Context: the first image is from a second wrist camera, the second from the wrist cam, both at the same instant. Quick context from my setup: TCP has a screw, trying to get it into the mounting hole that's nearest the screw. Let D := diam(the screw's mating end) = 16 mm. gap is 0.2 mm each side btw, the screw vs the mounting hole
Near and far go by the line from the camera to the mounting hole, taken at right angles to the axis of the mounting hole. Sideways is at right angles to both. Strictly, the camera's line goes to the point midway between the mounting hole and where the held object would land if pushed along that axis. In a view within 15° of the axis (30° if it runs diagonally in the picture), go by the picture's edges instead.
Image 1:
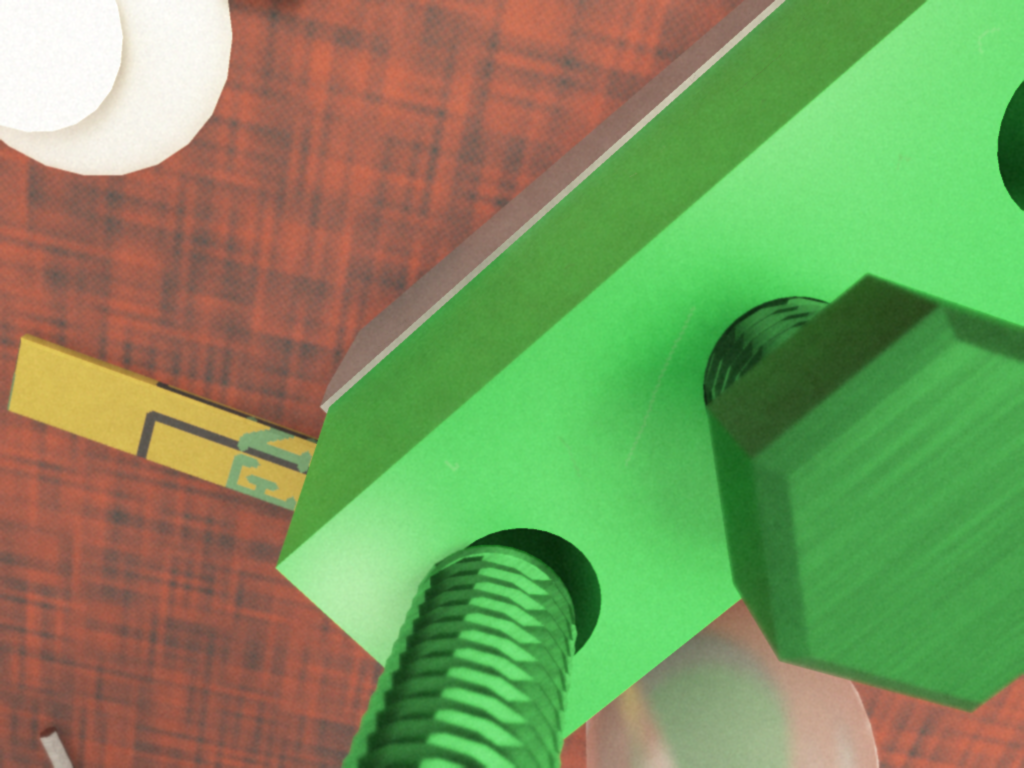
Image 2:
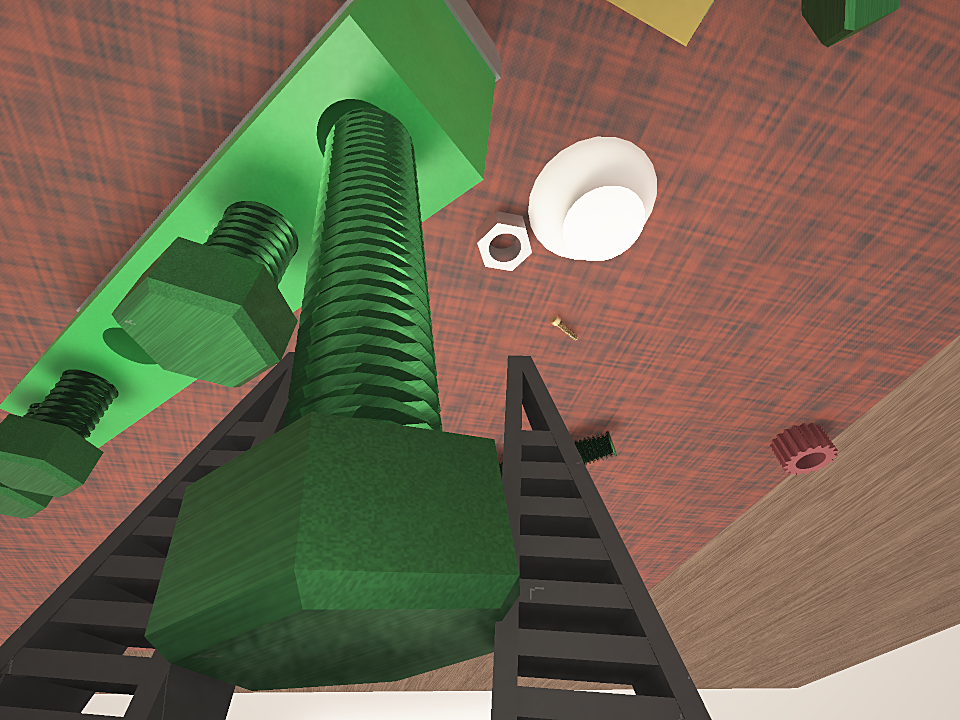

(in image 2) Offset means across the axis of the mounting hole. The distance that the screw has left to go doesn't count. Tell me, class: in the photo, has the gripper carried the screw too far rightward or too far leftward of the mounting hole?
It has carried it too far rightward.

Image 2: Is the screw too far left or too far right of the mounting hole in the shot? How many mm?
Right, 2.0 mm

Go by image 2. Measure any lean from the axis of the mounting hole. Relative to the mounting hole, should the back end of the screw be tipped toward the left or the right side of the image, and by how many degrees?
Toward the left side, 9 degrees

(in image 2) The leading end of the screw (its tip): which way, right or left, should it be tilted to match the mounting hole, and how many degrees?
Right, 9°

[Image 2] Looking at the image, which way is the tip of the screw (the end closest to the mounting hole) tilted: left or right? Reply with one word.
left

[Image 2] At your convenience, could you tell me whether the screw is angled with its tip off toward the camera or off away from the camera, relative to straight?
Away
